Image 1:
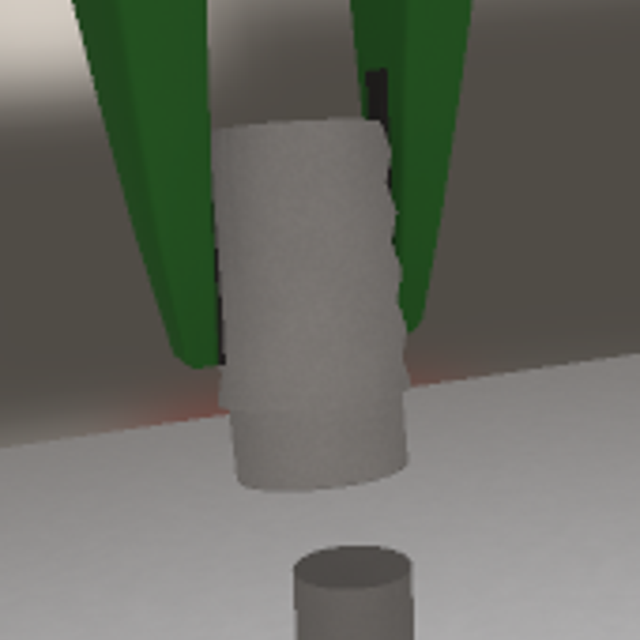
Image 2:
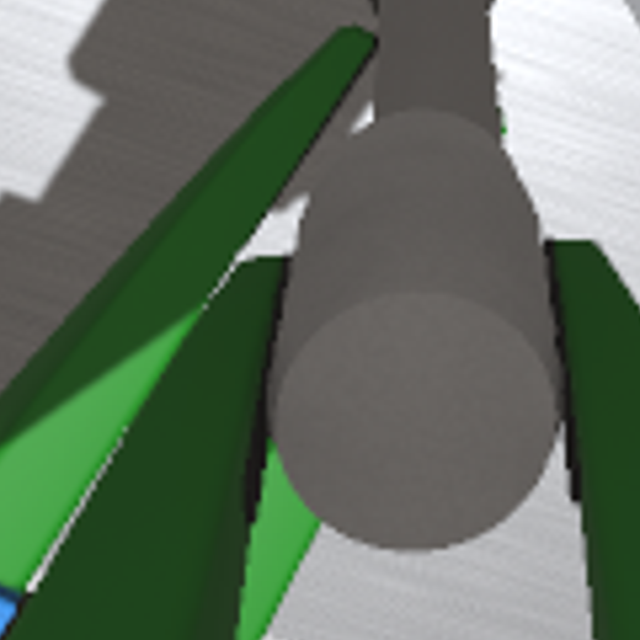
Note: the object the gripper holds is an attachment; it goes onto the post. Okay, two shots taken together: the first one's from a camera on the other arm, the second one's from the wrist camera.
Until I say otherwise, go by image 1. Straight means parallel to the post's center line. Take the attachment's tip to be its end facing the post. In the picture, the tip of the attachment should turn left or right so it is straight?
left

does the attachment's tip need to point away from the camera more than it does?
yes

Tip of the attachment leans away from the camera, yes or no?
No

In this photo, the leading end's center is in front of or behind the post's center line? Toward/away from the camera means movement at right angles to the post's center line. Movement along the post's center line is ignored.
behind
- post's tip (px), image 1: (352, 566)
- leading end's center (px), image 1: (323, 471)
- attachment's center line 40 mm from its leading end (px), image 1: (293, 180)
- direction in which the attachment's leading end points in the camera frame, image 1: [0.08, 0.98, 0.19]
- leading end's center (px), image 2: (420, 208)
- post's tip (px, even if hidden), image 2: (438, 177)
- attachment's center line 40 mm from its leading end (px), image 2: (417, 385)
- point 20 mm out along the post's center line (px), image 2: (440, 263)
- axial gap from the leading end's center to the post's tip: 14 mm
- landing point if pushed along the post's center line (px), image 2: (420, 152)
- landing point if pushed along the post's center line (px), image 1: (327, 562)

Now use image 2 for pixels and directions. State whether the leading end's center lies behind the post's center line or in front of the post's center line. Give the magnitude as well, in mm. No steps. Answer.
in front, 4 mm
